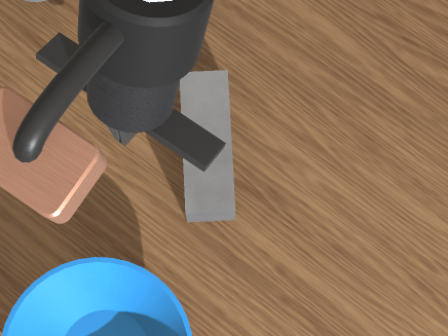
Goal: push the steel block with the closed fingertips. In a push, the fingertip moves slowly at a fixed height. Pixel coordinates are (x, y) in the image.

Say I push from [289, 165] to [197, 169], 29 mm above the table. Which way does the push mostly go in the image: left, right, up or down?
left

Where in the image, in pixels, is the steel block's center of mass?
[207, 147]

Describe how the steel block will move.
It slides, and turns clockwise by about 30° (seen from above).
